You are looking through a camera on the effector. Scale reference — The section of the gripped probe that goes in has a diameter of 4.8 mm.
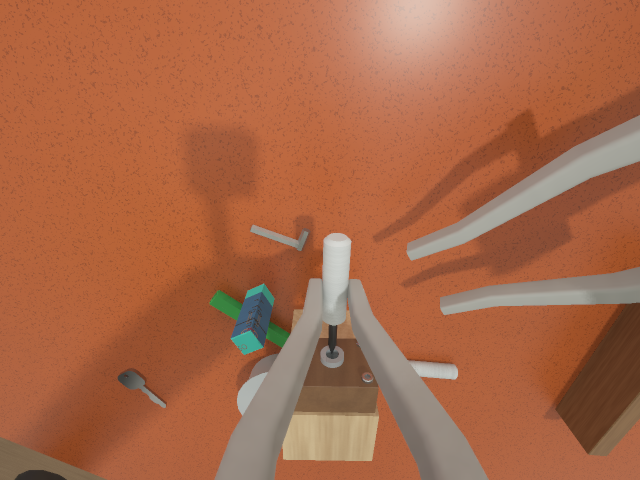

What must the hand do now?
It's lined up and straight, so slide it straight in.
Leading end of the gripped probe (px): (331, 353)
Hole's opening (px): (332, 353)
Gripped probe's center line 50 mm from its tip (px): (335, 281)
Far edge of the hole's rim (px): (332, 348)
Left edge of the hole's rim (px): (325, 353)
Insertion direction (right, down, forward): [-0.02, 0.90, 0.44]
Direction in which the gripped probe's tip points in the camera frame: [-0.02, 0.90, 0.44]
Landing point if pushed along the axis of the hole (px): (331, 354)
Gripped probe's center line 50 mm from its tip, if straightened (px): (335, 281)
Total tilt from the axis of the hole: 0 deg
